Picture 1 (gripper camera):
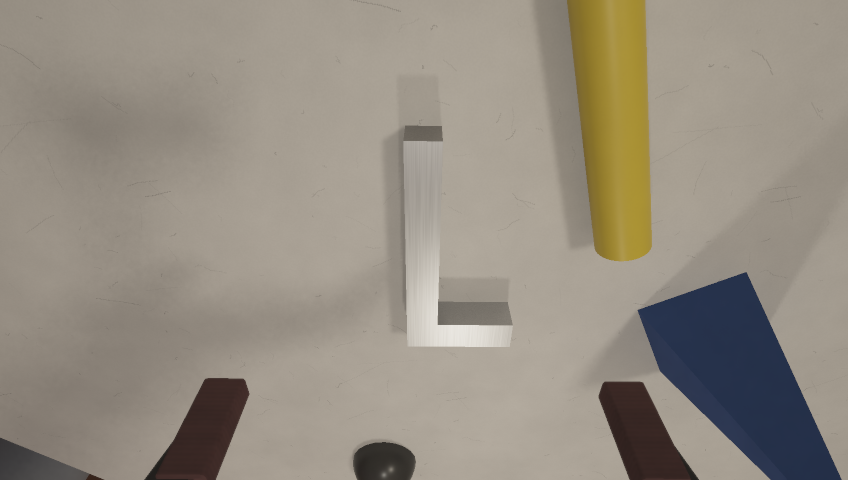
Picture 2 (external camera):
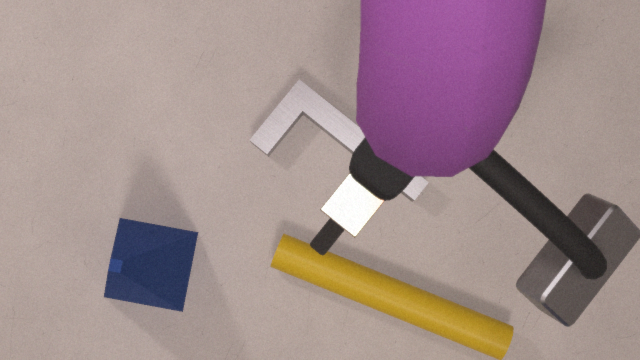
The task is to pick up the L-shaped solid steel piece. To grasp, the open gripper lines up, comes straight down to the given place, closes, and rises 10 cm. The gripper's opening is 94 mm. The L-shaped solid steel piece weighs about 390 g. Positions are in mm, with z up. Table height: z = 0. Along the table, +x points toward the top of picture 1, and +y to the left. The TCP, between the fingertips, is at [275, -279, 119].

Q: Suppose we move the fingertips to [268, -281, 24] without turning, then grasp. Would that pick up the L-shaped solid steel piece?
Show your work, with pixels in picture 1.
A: Open fingertips: [325, 223] and [533, 225]
Their height above the table: 24 mm
Way in: clear.
Between the pads: nothing. They close 5 mm short of it.
Answer: No
